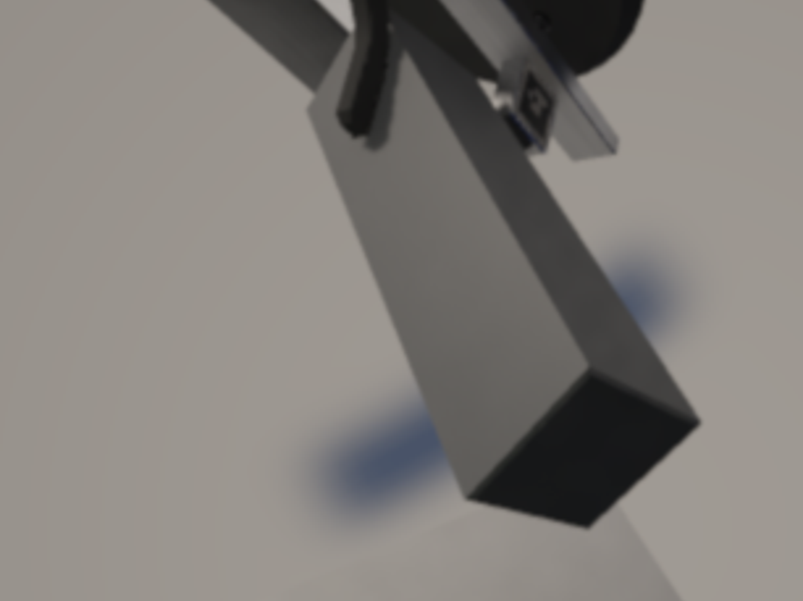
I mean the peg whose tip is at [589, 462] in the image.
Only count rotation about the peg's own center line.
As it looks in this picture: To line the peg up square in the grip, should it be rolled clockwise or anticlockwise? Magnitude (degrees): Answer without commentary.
Clockwise, 10°

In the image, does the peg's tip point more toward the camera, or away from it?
Toward

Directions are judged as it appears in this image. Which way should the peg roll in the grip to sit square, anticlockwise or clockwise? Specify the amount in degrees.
Clockwise, 10°

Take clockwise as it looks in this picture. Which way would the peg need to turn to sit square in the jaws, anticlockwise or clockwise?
Clockwise

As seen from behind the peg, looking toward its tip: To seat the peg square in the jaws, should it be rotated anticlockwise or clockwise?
Anticlockwise
